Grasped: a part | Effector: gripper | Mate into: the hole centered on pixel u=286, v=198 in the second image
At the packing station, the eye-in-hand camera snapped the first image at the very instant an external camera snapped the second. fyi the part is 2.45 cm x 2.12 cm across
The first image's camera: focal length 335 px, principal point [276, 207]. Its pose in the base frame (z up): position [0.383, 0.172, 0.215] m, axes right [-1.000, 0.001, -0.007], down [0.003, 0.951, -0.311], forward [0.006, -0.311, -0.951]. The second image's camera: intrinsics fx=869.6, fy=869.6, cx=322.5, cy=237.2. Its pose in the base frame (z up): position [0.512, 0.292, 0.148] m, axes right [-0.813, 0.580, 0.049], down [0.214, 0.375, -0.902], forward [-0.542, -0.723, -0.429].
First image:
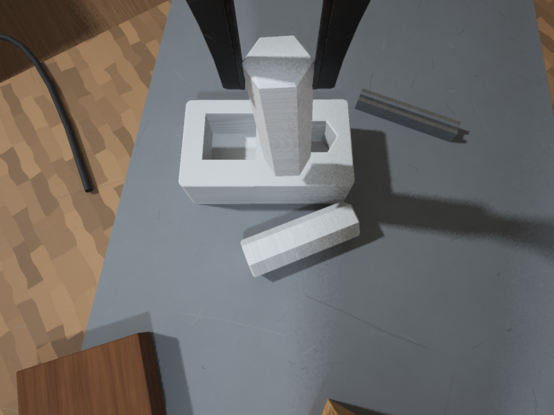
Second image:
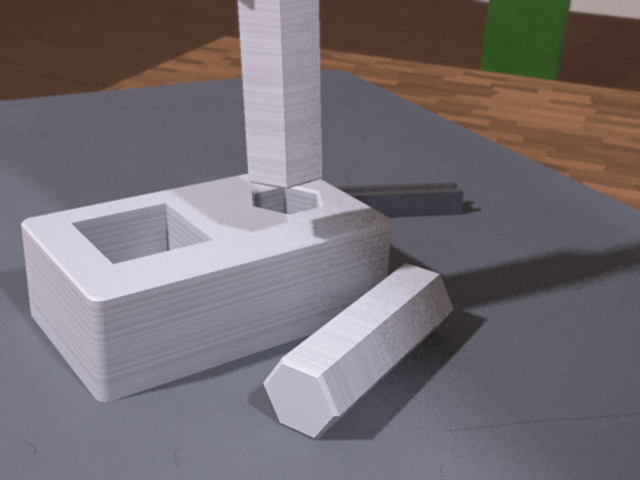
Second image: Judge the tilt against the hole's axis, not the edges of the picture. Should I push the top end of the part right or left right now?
Right
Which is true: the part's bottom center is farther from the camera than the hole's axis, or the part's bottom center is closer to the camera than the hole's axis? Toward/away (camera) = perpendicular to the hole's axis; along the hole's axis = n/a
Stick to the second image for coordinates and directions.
closer
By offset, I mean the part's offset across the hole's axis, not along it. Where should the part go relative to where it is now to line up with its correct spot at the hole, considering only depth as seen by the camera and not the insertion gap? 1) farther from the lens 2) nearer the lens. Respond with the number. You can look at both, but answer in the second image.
1
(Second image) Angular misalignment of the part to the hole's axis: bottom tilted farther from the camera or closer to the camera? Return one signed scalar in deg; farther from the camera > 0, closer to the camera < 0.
+1
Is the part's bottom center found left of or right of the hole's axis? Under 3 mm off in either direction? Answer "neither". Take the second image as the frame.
neither
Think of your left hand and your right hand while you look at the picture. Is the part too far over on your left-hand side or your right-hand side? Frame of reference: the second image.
It's too far over on the left-hand side.
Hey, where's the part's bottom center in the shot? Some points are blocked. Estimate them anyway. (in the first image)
[287, 158]
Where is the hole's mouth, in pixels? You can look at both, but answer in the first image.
[316, 135]
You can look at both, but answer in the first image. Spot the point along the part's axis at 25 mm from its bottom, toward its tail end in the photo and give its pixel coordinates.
[284, 133]
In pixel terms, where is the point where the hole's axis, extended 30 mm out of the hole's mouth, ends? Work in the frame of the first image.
[322, 106]
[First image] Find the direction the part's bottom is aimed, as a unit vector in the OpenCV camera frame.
[0.08, 0.32, 0.94]
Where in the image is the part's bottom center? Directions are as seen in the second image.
[284, 174]
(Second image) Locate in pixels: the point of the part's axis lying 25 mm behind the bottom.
[281, 92]
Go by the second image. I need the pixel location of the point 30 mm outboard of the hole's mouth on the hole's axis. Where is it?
[289, 113]
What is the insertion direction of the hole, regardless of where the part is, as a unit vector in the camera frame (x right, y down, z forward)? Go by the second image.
[-0.05, 0.90, 0.43]
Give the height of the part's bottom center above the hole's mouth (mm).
21
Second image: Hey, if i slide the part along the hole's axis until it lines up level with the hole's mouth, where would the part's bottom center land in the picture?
[282, 239]
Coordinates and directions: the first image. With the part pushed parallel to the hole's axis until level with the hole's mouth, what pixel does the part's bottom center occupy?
[286, 174]
